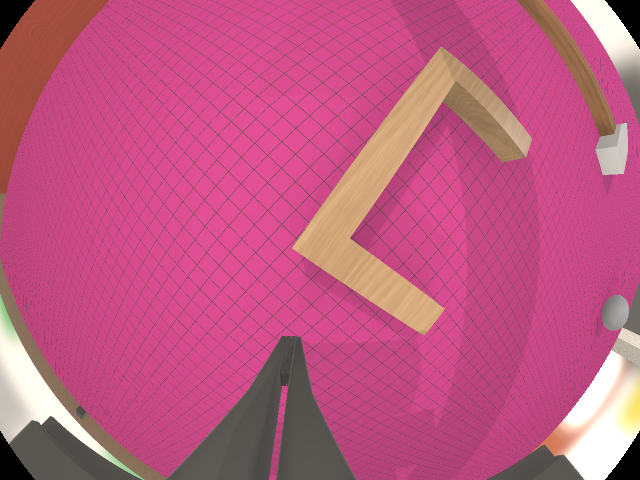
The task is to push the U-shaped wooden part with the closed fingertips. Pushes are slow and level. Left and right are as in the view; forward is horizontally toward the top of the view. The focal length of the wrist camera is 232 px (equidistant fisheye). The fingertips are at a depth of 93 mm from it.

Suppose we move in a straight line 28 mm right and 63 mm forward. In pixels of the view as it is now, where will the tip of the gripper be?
[362, 190]

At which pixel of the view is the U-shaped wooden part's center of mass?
[420, 163]

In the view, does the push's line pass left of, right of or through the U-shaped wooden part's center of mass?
Left of it

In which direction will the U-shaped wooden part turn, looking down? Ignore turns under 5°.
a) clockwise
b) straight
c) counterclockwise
a
